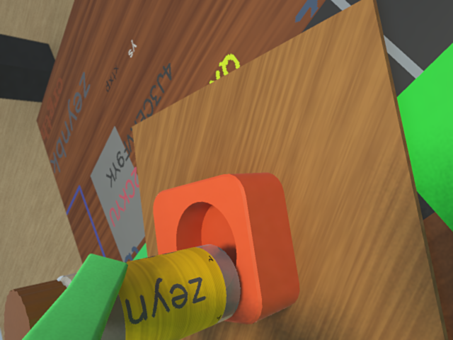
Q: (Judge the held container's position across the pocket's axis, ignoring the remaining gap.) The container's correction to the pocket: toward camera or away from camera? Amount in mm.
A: Away from camera, 3.7 mm.
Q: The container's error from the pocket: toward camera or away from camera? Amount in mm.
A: Toward camera, 3.7 mm.
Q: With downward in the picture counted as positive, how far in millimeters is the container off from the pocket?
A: +14.8 mm
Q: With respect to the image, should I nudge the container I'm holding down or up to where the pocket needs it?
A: up
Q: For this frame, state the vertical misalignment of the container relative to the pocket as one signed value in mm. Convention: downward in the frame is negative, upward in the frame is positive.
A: -14.8 mm
